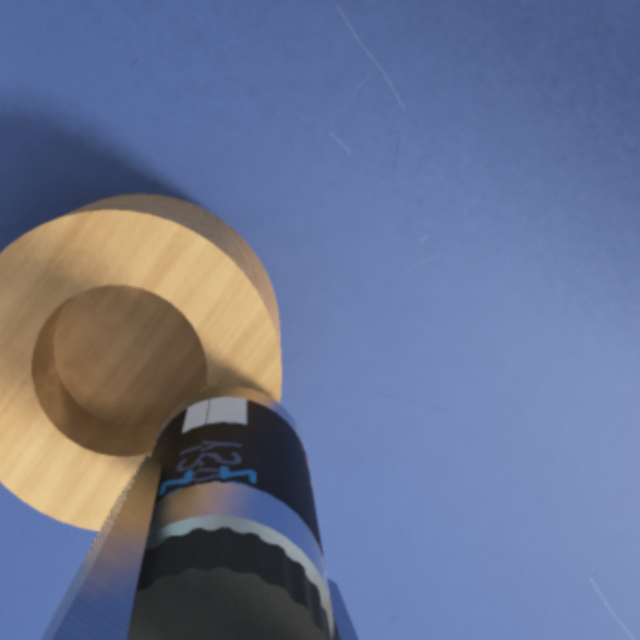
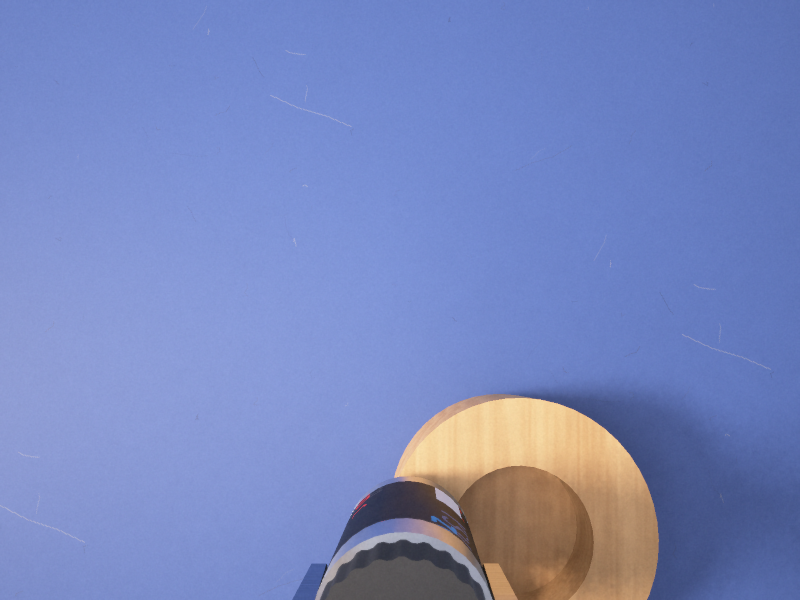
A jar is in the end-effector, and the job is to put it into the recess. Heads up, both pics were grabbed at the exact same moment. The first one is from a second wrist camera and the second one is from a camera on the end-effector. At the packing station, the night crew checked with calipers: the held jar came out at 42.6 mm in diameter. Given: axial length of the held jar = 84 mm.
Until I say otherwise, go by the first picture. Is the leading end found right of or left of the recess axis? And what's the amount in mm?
38 mm right
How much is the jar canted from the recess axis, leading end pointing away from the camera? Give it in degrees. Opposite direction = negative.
1
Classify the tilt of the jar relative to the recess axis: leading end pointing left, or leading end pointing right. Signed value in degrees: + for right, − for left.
-1
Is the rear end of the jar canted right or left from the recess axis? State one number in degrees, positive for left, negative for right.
-1
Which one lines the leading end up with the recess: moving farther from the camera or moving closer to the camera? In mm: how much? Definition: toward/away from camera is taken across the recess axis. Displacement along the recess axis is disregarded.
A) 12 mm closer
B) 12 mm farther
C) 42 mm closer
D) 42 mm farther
A
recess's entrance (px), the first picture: [118, 371]
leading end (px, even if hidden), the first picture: [230, 456]
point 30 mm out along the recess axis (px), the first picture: [93, 413]
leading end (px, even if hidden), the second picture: [408, 538]
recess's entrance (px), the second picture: [521, 540]
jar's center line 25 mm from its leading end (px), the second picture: [406, 562]
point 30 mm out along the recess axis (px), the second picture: [540, 567]
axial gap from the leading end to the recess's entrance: 2 mm
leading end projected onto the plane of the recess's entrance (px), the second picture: [408, 536]
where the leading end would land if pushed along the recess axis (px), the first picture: [230, 452]
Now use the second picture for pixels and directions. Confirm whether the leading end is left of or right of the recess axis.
left
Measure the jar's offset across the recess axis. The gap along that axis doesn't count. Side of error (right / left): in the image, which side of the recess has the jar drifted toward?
Left
